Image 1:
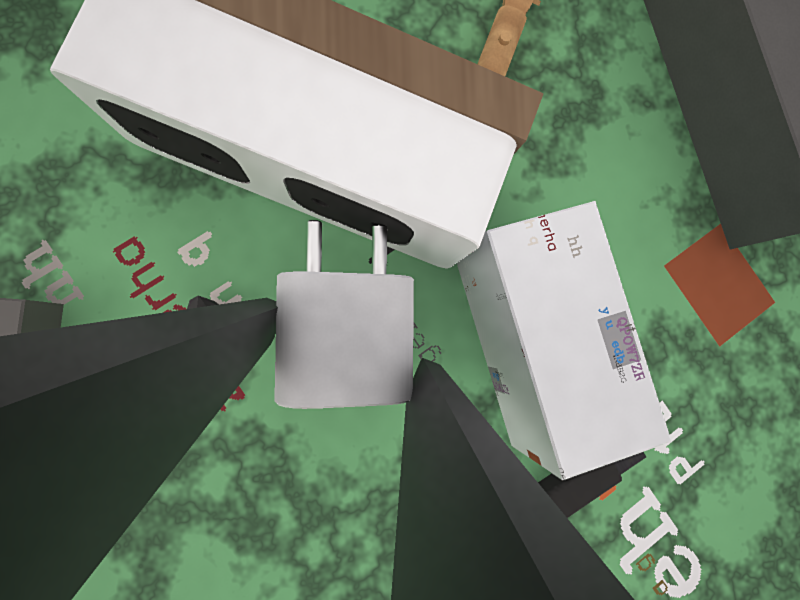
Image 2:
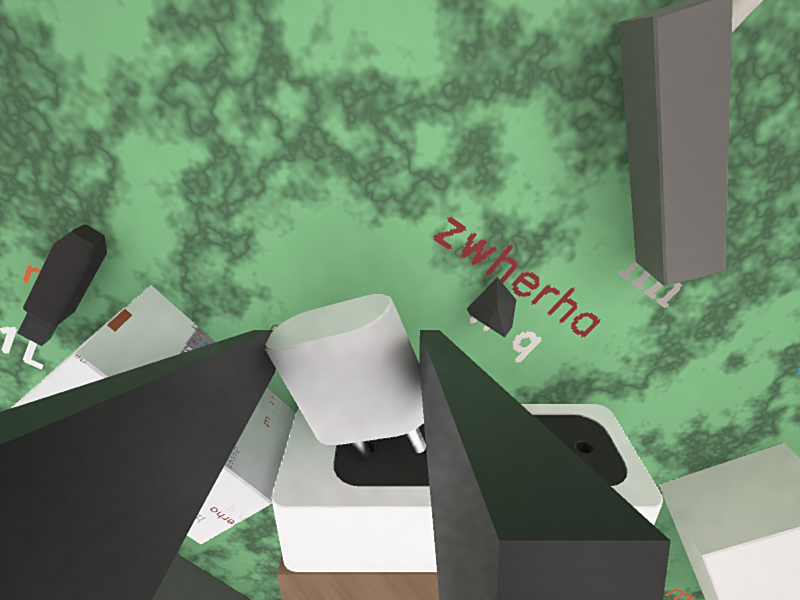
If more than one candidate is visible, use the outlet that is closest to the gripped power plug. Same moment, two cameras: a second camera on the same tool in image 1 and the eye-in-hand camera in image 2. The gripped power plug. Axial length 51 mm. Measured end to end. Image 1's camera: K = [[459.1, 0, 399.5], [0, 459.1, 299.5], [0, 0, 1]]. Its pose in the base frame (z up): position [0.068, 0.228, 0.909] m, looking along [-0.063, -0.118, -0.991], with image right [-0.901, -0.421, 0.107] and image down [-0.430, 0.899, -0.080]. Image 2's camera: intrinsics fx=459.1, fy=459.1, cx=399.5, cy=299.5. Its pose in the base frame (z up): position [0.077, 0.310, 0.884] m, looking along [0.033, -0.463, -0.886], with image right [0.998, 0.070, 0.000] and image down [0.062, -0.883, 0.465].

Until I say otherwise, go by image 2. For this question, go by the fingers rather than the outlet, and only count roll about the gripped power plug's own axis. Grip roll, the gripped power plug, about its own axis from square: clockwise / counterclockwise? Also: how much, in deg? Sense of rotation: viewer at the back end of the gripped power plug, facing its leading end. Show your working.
Across its leading end, its midline runs from (360, 457) to (426, 448)
Square in the fingers, that would run from (358, 462) to (426, 442)
So it's rolled about 11° clockwise
Answer: clockwise, 11 degrees
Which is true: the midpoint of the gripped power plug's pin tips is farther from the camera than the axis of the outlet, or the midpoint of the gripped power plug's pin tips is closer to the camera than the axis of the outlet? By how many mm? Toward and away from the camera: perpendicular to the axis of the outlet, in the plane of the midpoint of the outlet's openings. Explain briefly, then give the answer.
Image 2: leading end at (392, 452), outlet at (396, 446)
Image 1: leading end at (347, 223), outlet at (349, 214)
Let g be the gap along the axis, d the offset away from image 2's camera, and s the offset to the right in image 2
s ≈ -1.2 mm
In image 2 it looks -1.8 mm out along the axis: 0.7 g + 0.71 d = -1.8
In image 1 it looks 2.4 mm out along the axis: 0.97 g + 0.24 d + 0.03 s = 2.4
Solving: g = 4.2 mm, d = -6.6 mm
Answer: closer, 6.6 mm
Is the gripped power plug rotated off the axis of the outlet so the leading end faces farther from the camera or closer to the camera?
closer
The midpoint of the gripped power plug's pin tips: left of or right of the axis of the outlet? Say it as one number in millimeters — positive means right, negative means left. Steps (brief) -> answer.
Leading end at (392, 452), outlet at (396, 446)
Gap along the axis ≈ 4.1 mm
Pushed straight in, it lands at (392, 462)
Its miss has a component of 3.8 px left
Scale that way ≈ 3.04 px/mm
Offset = 3.8 / 3.04 = 1.2 mm
Answer: -1.2
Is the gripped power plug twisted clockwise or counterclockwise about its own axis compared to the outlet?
clockwise
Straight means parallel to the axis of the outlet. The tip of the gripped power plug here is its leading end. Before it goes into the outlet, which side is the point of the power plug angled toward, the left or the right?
It's angled toward the right.
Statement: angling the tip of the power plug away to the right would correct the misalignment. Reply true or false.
false
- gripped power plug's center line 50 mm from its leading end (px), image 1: (345, 397)
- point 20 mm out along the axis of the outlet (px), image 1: (324, 275)
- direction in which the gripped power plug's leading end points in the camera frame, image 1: [0.01, -1.00, 0.04]
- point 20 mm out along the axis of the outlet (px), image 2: (396, 400)
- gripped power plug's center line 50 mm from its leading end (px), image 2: (327, 322)
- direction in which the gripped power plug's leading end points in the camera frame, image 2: [0.35, 0.85, 0.39]
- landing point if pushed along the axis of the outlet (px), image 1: (353, 210)
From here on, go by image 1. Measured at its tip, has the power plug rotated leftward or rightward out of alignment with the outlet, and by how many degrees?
Leftward, 21°
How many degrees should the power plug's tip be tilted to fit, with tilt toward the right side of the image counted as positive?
21°
